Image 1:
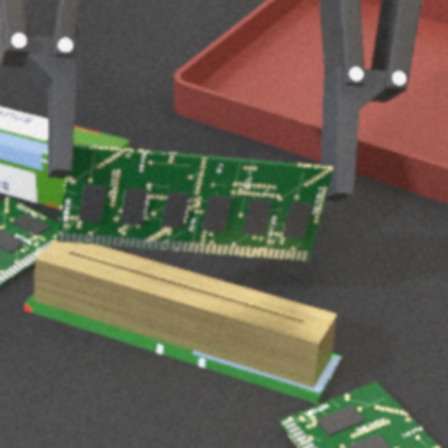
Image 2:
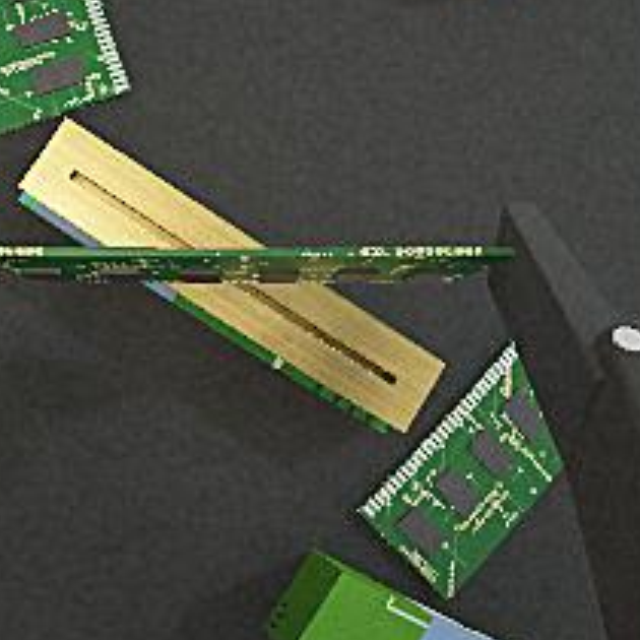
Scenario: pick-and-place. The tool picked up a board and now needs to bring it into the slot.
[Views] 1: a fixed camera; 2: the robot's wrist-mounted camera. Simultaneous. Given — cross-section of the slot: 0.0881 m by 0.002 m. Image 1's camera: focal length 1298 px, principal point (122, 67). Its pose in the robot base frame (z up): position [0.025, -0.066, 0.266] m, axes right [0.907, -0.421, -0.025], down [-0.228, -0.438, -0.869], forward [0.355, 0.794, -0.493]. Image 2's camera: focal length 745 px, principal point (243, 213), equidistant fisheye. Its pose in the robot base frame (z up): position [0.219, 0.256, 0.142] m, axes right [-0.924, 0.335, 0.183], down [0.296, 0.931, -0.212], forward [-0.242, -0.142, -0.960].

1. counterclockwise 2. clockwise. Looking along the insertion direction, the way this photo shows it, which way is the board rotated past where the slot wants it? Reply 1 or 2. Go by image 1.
1
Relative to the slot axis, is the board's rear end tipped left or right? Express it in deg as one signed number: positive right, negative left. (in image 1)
8
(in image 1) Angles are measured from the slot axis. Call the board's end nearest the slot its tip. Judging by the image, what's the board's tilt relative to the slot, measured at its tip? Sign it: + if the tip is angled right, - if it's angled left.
-8°
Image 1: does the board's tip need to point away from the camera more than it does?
no
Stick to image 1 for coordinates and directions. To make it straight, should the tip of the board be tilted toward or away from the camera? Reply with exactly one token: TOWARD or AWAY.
TOWARD
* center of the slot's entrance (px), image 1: (182, 285)
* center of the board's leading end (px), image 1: (184, 250)
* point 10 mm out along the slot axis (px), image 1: (183, 260)
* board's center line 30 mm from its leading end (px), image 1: (200, 176)
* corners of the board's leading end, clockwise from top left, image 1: (62, 239), (301, 258), (302, 261), (62, 242)
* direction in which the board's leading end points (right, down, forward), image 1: [-0.16, 0.88, 0.46]
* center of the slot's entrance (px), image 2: (236, 280)
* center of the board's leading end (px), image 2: (243, 279)
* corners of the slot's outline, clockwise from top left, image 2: (80, 173), (391, 374), (387, 381), (75, 181)
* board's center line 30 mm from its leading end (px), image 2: (243, 259)
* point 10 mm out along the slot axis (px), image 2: (241, 279)
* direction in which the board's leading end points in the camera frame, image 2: [0.00, 0.20, 0.98]
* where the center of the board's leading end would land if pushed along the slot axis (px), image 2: (236, 280)
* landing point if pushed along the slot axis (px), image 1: (182, 285)
